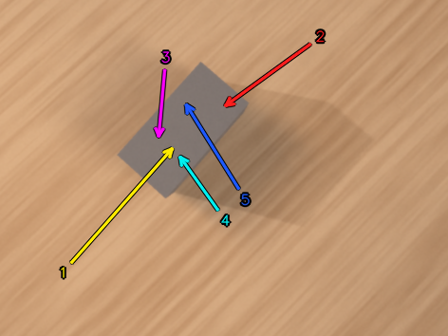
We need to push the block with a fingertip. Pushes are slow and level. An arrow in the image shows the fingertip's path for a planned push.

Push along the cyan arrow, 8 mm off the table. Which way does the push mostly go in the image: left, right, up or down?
up

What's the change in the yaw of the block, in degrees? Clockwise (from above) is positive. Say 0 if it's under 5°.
29
